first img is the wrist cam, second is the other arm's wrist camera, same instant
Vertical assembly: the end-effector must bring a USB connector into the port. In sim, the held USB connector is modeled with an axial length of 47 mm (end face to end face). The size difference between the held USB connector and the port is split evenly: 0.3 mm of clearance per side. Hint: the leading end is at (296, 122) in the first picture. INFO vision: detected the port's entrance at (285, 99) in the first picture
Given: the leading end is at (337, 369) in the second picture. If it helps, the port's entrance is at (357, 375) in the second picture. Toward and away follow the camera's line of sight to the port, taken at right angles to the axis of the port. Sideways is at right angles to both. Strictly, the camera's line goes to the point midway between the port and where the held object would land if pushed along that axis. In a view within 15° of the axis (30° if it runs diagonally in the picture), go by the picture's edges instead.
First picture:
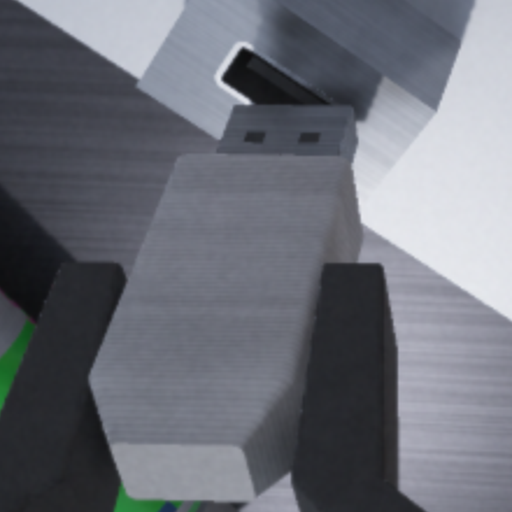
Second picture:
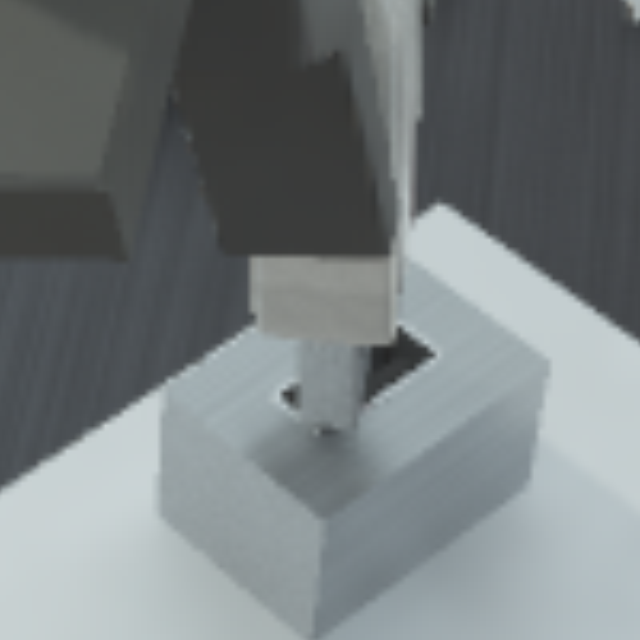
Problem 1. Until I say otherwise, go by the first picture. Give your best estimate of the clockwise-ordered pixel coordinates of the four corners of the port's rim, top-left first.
(242, 44), (352, 118), (327, 151), (218, 79)
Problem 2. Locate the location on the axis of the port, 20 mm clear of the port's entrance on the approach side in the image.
(228, 209)
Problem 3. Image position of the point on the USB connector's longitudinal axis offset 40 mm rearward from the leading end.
(205, 406)
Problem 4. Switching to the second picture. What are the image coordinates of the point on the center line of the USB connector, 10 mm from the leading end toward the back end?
(336, 282)
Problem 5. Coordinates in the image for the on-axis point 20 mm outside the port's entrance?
(379, 190)
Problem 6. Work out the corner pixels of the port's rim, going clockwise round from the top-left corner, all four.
(276, 396), (390, 319), (437, 355), (323, 433)
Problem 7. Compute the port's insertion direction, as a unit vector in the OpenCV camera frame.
[0.03, 0.72, 0.69]
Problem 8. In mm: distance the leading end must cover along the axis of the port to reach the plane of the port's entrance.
2 mm
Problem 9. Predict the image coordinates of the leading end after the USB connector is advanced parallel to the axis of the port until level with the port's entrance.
(335, 385)
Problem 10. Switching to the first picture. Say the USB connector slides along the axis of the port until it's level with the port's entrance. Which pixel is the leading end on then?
(301, 113)
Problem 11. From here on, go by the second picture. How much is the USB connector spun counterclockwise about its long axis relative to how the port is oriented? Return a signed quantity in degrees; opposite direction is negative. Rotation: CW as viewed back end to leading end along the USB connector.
+38
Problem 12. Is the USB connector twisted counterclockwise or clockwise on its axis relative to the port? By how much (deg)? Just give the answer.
Counterclockwise, 38°
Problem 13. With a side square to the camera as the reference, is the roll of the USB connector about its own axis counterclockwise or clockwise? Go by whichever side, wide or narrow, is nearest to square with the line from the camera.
Clockwise
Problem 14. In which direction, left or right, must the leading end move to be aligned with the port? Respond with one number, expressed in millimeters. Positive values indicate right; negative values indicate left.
+2
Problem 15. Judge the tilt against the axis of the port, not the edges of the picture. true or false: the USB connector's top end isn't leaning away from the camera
true
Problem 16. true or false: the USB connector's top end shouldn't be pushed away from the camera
false
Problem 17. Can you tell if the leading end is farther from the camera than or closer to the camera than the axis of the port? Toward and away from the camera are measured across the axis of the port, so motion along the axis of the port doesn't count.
Closer
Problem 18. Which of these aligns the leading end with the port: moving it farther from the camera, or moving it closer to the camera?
Farther
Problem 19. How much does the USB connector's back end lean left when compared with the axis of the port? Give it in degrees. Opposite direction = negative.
+4
